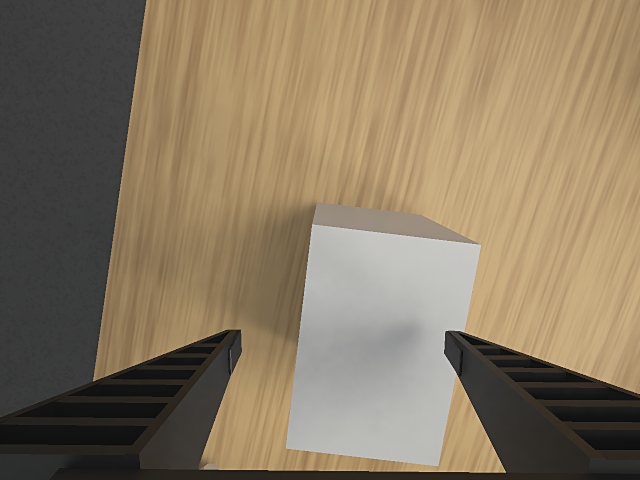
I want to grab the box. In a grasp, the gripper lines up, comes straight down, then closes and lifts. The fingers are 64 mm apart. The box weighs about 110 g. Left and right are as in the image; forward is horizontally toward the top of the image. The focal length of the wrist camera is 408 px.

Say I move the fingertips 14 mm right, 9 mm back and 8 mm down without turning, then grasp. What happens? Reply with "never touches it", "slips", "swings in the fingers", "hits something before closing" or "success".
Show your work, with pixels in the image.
Open fingertips: (288, 357) and (477, 358)
Their height above the table: 96 mm
Way in: clear.
Between the pads: nothing. They close 7 mm short of it.
Answer: never touches it

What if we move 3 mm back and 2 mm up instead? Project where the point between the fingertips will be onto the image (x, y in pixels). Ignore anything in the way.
(342, 352)

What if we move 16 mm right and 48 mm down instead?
(375, 294)
